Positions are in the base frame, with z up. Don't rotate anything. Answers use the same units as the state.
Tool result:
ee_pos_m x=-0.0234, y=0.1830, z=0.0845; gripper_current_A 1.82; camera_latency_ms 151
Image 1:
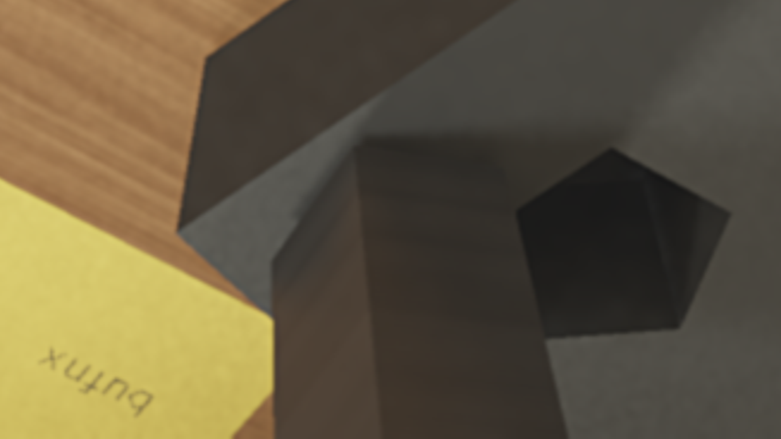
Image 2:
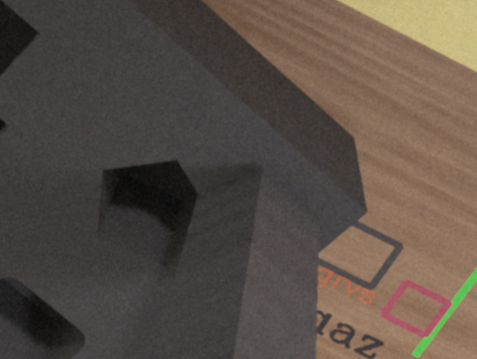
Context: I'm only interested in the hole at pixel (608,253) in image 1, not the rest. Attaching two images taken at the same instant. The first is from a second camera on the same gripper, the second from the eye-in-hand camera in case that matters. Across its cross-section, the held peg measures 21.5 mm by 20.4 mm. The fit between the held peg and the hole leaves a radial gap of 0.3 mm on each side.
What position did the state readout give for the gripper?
x=-0.0234, y=0.1830, z=0.0845
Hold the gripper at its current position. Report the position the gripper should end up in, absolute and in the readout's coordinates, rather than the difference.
x=-0.0234, y=0.1830, z=0.0845
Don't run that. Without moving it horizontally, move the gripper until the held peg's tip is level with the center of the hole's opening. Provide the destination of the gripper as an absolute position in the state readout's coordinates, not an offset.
x=-0.0234, y=0.1830, z=0.0837
